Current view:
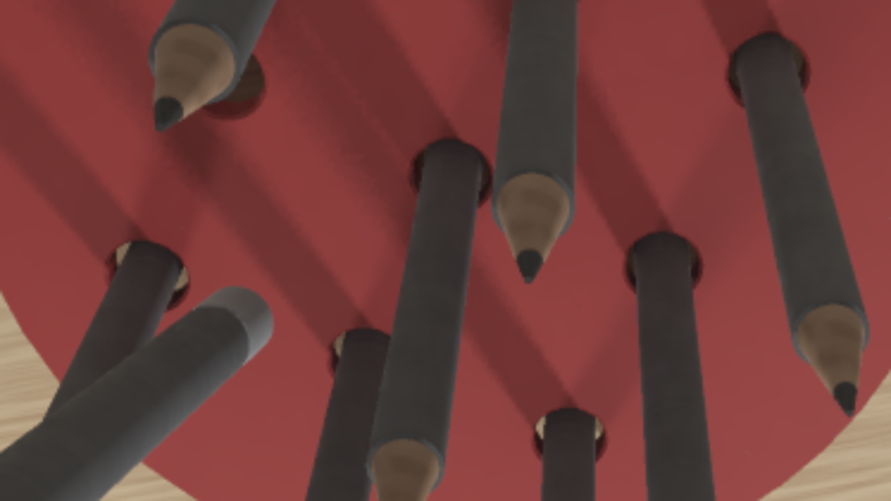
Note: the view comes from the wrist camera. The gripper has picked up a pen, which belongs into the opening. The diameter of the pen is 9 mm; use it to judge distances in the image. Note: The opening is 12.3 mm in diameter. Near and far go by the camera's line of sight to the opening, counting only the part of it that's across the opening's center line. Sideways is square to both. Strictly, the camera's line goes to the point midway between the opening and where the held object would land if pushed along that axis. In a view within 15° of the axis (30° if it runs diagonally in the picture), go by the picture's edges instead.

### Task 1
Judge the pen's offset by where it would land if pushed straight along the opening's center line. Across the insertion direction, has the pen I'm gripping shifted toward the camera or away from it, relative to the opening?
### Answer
It has shifted away from the camera.
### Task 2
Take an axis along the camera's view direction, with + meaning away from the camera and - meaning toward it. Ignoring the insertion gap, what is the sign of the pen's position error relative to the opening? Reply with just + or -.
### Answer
+
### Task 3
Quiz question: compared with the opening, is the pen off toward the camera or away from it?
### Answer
Away from it
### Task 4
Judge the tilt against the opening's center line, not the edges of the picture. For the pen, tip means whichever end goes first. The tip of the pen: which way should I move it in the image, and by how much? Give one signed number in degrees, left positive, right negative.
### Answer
11°
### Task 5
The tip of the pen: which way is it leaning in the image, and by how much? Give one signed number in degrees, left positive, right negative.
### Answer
-11°
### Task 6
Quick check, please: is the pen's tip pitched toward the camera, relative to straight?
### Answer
No
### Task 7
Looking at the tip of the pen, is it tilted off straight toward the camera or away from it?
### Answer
Away
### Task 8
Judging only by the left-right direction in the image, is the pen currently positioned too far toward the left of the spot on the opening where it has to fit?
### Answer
No
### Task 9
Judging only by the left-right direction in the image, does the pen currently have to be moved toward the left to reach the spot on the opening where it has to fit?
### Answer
Yes
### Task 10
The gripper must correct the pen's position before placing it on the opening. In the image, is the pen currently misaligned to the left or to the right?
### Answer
To the right
